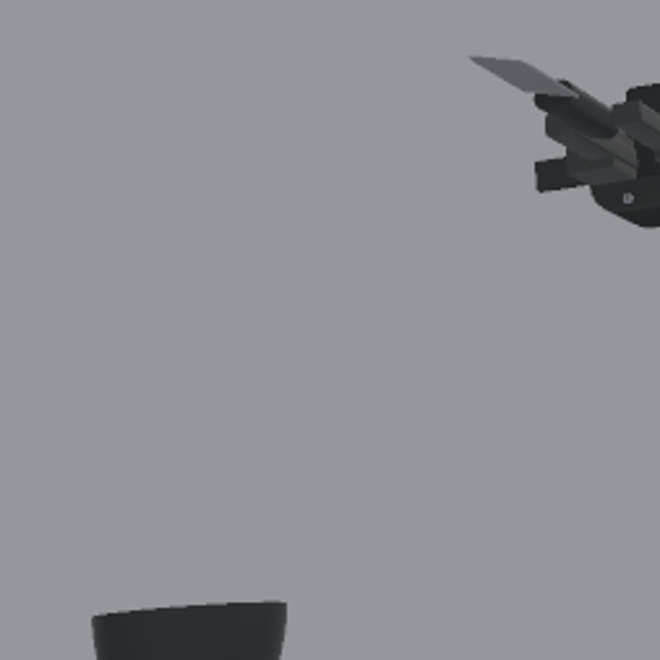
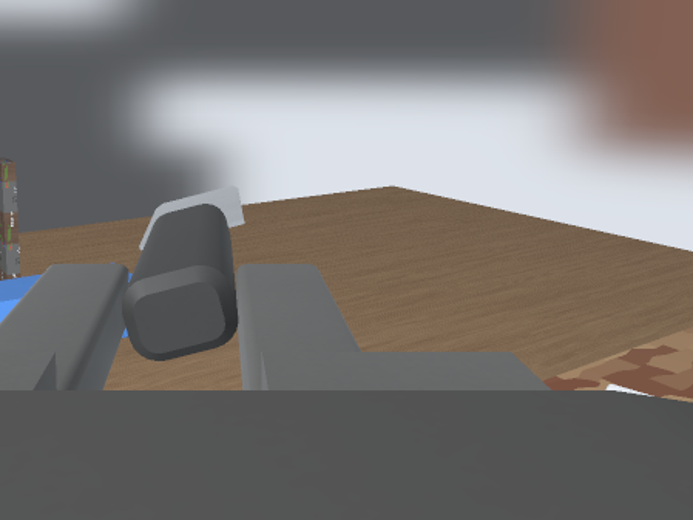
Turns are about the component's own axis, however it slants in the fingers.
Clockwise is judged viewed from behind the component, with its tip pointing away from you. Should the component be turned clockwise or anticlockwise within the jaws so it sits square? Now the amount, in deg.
Clockwise, 15°
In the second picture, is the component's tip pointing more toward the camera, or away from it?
Away
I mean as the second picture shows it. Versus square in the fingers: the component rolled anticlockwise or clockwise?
Anticlockwise
